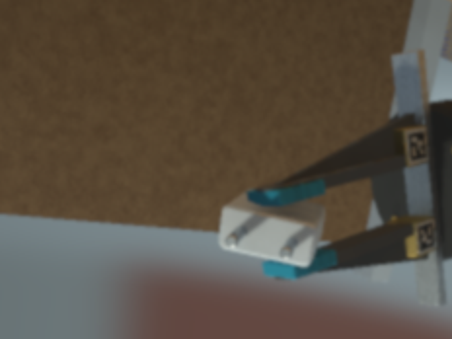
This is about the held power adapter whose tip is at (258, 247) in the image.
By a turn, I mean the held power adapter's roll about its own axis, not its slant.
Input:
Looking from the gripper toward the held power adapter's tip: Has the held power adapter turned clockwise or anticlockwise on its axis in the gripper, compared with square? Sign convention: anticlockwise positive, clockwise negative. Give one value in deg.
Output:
20
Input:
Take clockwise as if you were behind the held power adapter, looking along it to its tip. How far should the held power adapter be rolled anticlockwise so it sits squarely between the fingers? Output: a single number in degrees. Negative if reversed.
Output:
-20
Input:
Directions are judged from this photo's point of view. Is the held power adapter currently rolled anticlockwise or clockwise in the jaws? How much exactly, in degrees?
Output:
20° clockwise
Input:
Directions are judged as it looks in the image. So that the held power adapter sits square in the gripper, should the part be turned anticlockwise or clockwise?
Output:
anticlockwise
